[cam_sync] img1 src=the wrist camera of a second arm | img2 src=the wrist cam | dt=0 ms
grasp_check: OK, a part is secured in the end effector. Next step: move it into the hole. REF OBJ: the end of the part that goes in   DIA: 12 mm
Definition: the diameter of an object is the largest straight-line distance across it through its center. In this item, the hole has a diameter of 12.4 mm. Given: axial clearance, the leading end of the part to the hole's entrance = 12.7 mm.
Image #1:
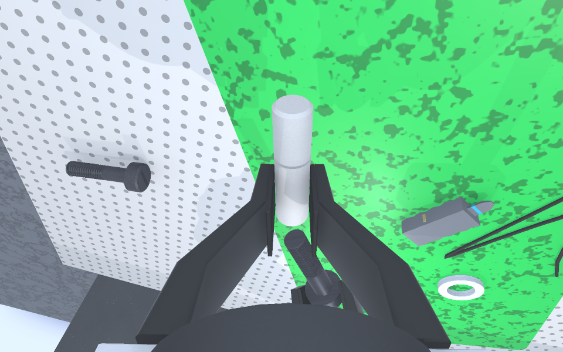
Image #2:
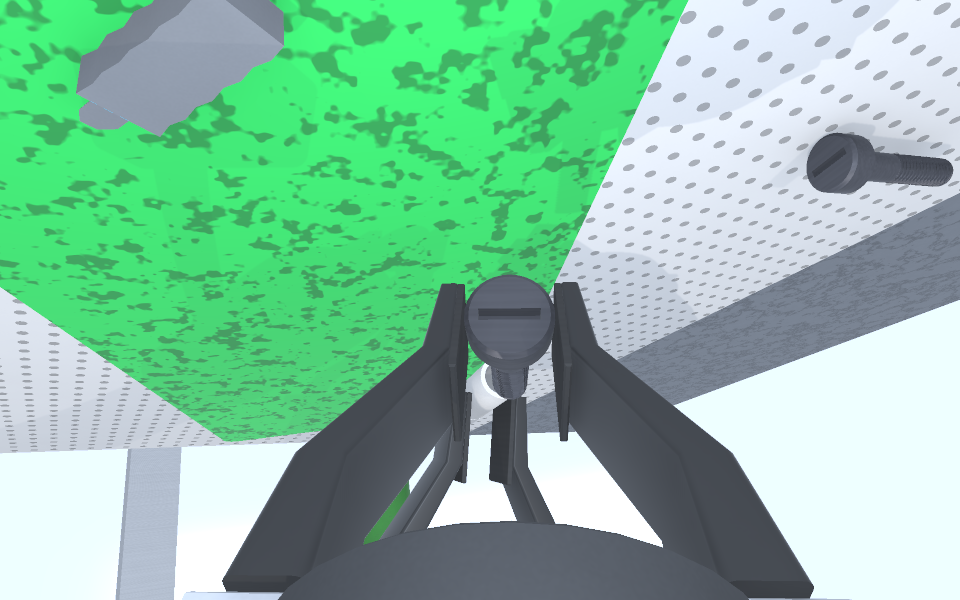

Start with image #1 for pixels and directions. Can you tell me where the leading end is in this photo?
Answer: (294, 238)
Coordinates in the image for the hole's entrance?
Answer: (292, 213)
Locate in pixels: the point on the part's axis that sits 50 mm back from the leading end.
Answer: (321, 284)
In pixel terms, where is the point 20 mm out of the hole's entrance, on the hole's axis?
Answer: (292, 237)
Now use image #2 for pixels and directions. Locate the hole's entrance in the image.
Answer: (501, 377)
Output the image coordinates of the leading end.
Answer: (510, 383)
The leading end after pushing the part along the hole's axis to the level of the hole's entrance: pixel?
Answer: (498, 391)
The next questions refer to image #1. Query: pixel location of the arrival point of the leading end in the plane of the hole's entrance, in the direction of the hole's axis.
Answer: (294, 222)
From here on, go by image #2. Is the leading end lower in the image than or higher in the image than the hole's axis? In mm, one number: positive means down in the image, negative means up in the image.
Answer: 5.6
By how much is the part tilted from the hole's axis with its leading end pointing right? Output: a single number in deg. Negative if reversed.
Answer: 20
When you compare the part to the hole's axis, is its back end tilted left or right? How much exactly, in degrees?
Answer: left, 20 degrees
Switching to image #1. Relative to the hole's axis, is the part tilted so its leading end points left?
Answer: yes
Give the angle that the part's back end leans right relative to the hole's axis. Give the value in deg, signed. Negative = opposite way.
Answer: 20
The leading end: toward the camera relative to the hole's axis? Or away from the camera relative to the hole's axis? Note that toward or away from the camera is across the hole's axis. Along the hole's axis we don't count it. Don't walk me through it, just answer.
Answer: toward
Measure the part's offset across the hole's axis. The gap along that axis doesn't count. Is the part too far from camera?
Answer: No
